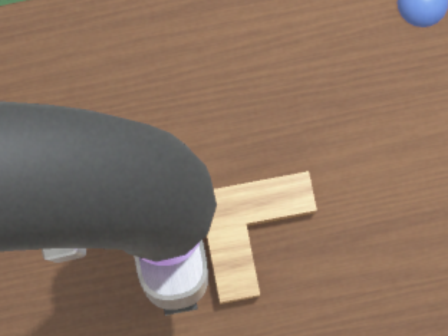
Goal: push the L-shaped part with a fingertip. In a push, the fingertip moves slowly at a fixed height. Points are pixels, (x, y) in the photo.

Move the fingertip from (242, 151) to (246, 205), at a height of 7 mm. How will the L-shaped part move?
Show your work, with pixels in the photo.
In the photo, it goes mostly down.
The center of mass is at (247, 226).
The push's line passes through the center of mass.
Pushing down, through the center of mass, slides it with almost no turn.
Answer: It slides along with almost no turn.
